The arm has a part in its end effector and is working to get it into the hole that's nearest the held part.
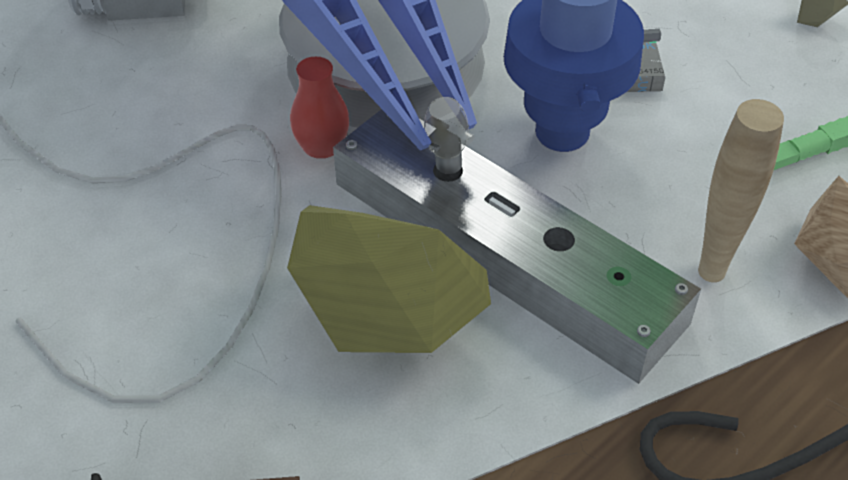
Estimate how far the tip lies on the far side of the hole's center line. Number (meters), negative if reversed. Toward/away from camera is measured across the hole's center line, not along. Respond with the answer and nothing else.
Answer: 0.001
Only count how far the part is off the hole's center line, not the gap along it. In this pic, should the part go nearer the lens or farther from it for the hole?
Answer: Nearer
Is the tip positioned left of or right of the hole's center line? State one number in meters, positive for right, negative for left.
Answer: 0.000
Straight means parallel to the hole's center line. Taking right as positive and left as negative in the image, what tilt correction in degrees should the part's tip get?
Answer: -4°
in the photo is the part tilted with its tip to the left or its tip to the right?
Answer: right
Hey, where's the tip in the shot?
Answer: (449, 164)
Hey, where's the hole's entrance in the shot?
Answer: (448, 170)
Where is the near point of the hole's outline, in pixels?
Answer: (447, 181)
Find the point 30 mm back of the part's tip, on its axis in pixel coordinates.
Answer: (445, 114)
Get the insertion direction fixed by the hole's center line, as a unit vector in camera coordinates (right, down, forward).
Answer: [0.00, 0.64, 0.77]
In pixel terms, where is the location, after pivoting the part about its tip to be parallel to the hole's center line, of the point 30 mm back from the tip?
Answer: (450, 111)
